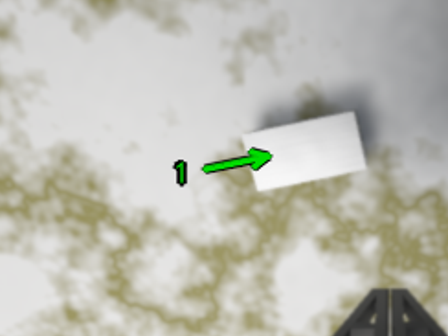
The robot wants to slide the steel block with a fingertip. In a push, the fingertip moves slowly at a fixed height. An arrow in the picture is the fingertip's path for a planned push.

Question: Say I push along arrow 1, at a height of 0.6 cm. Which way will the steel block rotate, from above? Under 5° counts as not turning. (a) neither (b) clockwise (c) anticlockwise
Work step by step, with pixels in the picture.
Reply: The push goes from (206, 169) to (267, 156).
In the picture, it goes mostly right.
The center of mass is at (308, 148).
The push's line passes through the center of mass.
Pushing right, through the center of mass, slides it with almost no turn.
Answer: a
